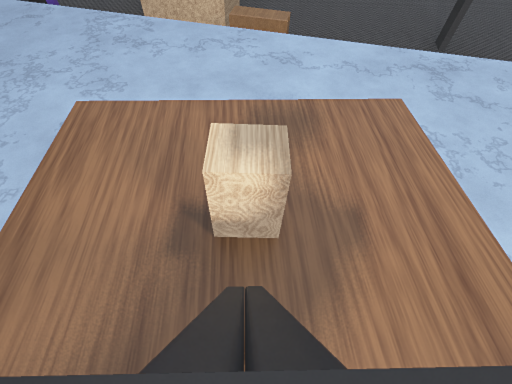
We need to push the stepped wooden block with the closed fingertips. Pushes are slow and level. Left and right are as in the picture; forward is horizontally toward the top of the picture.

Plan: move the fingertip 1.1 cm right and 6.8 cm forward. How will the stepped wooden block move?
It slides, and turns counterclockwise by about 5° (seen from above).
